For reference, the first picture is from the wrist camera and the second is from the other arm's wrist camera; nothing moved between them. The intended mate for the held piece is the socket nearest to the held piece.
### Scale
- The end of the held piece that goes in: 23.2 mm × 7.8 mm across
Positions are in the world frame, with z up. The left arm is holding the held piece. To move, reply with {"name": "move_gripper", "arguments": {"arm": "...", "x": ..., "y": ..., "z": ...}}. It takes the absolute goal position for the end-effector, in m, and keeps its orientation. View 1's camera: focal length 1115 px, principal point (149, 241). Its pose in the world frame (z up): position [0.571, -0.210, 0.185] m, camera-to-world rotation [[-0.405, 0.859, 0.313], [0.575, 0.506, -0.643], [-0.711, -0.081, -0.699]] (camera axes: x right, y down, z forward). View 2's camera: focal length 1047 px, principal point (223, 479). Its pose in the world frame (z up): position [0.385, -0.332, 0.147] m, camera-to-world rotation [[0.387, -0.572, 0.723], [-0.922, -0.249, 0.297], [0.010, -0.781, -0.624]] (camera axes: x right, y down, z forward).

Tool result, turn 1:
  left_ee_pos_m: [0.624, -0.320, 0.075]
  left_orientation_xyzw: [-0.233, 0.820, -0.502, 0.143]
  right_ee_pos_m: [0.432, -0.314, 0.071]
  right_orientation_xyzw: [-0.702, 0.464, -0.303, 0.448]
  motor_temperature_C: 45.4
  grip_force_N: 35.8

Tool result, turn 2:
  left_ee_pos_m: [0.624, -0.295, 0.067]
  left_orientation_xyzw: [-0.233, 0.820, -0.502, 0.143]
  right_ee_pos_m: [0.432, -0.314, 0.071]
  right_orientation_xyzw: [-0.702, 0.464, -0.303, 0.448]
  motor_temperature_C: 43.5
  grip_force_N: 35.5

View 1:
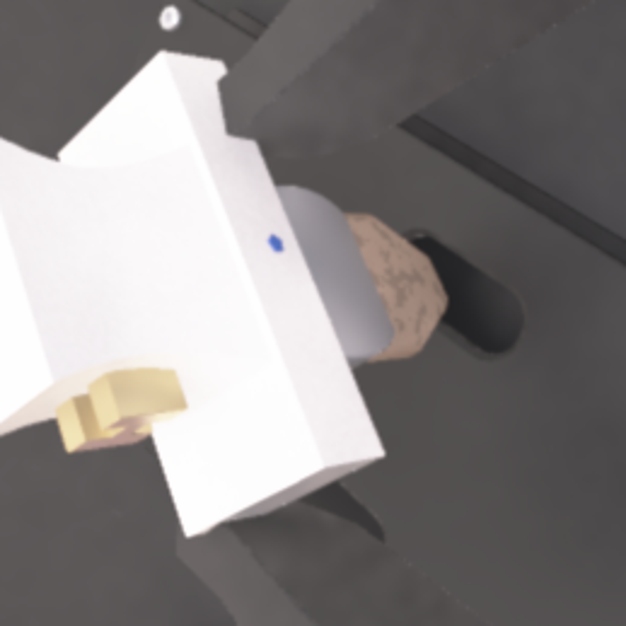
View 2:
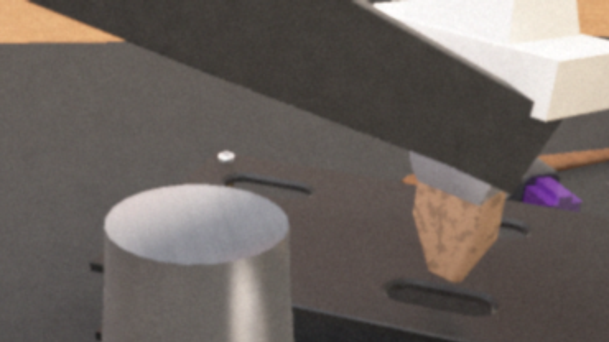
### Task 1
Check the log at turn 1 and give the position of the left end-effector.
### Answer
[0.624, -0.320, 0.075]
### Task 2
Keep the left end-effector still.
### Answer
{"name": "move_gripper", "arguments": {"arm": "left", "x": 0.624, "y": -0.295, "z": 0.067}}
